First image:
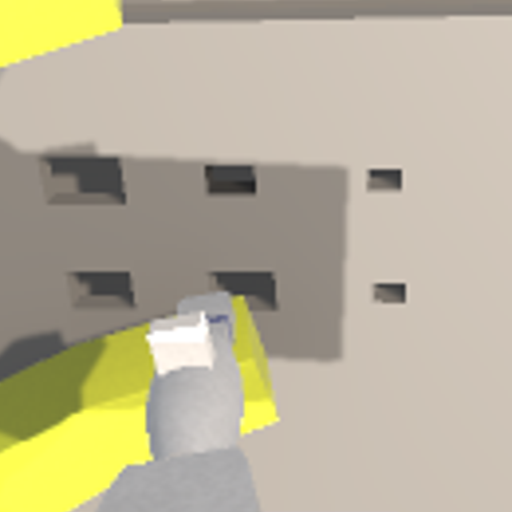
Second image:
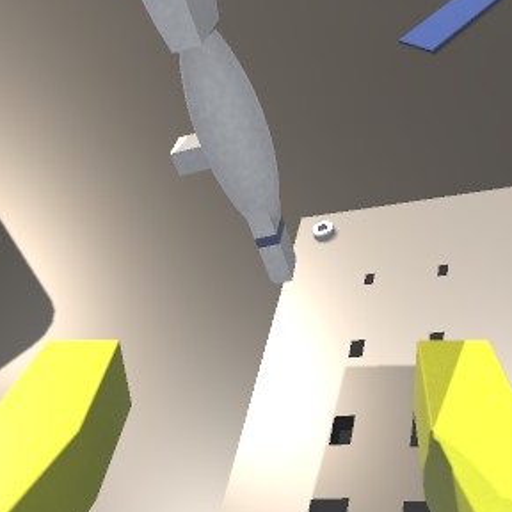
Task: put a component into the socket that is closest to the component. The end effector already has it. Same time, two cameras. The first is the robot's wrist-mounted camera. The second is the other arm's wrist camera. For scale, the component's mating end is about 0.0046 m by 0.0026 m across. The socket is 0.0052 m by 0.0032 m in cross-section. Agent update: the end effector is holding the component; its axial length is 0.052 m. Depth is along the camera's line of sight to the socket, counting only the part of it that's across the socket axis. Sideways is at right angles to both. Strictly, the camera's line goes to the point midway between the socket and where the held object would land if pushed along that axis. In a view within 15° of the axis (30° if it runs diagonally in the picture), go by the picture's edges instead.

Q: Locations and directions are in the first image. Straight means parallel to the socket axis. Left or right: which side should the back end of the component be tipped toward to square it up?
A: Left
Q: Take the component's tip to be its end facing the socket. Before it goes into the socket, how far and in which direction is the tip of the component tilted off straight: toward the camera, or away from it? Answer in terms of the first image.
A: 5° away from the camera
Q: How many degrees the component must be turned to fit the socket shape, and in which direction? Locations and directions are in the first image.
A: 7° clockwise
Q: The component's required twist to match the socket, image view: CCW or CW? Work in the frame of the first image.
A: CW
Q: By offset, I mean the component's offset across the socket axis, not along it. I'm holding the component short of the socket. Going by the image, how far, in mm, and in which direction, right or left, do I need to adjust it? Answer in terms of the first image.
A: 3 mm, left
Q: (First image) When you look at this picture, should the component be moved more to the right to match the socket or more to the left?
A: left
